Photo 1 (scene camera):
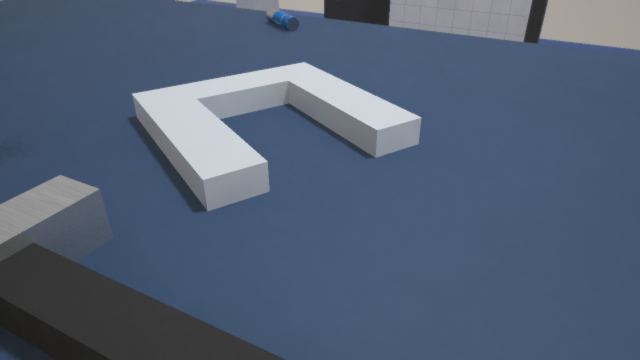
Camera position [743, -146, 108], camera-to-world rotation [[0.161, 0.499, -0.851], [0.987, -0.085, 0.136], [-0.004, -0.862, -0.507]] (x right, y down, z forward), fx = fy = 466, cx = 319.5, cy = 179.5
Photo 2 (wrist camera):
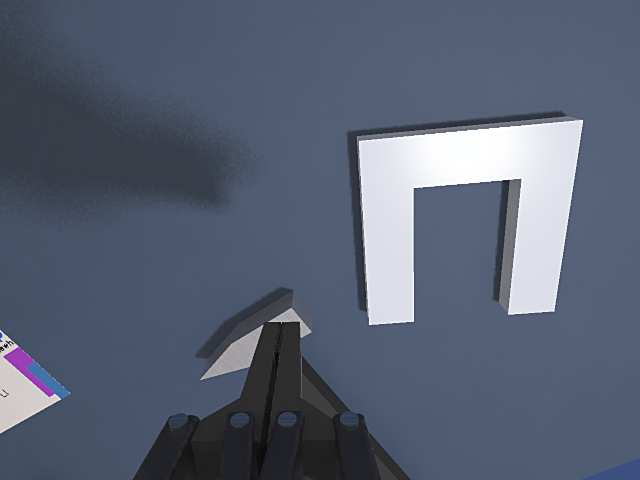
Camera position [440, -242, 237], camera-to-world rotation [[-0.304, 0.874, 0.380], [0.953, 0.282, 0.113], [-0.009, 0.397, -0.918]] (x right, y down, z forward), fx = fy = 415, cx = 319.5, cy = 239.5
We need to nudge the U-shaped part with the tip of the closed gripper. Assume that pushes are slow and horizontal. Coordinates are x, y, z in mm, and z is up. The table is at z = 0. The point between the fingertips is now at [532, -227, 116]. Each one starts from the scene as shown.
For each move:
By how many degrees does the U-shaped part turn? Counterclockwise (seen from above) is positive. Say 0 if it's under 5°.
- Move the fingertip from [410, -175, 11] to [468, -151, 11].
0
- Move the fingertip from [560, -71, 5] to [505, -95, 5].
16
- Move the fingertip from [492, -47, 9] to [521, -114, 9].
-19
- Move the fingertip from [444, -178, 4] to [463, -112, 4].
-21
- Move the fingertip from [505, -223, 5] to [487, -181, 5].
-8
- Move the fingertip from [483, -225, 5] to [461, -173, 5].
-19
